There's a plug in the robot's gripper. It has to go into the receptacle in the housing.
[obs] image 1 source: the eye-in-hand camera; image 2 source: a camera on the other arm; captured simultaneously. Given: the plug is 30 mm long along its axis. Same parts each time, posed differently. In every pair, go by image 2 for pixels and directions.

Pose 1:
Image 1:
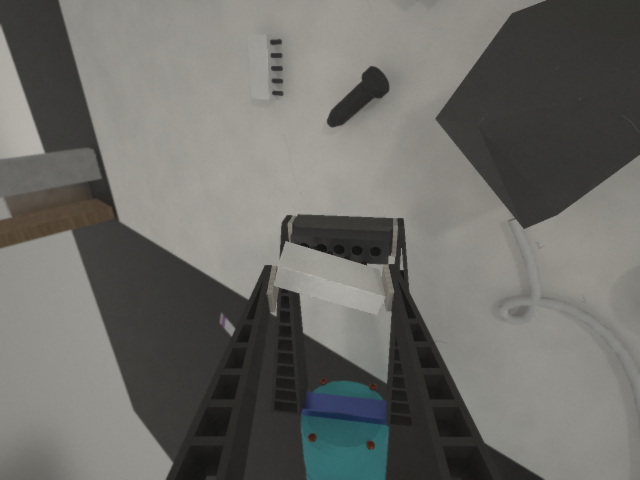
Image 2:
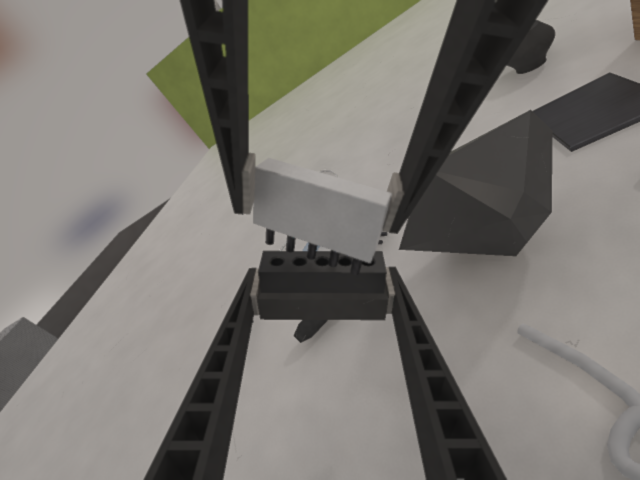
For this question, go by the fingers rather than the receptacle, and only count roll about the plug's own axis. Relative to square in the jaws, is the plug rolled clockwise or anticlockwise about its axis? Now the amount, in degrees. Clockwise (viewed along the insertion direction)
20 deg clockwise

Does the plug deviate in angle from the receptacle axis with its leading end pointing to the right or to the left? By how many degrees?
8 deg left

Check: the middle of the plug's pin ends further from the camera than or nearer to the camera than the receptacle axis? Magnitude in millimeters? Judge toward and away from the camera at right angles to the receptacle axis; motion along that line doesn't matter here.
0.7 mm nearer

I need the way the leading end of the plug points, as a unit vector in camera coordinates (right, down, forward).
[-0.14, 0.80, 0.58]

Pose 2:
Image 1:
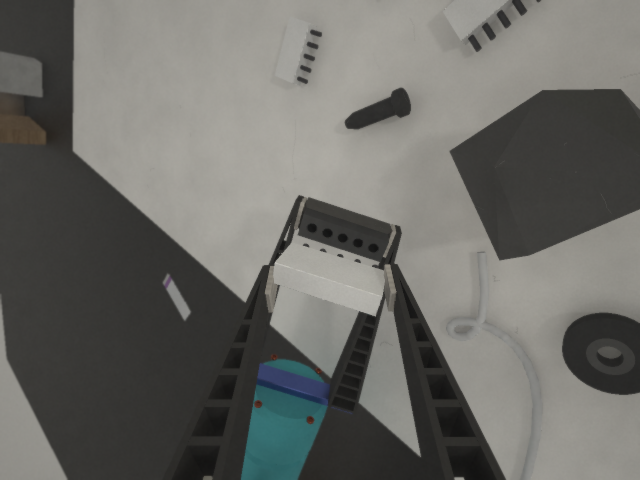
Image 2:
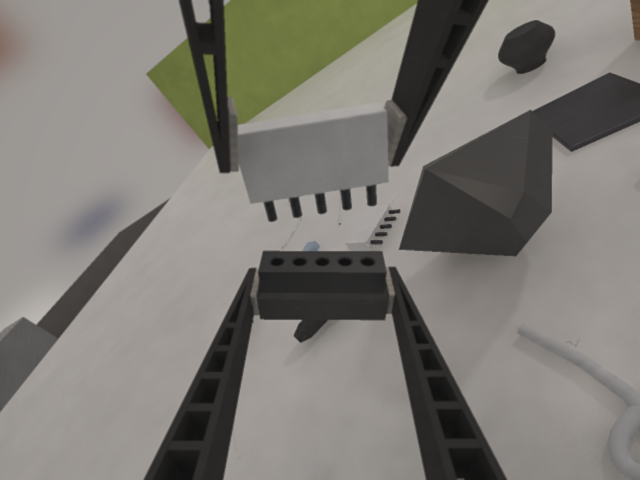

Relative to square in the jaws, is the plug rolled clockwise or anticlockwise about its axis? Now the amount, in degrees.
14 deg clockwise

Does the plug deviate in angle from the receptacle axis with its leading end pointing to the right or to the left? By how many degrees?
7 deg right

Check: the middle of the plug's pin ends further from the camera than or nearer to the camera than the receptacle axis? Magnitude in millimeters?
0.0 mm

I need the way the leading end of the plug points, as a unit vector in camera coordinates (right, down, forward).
[0.14, 0.80, 0.59]
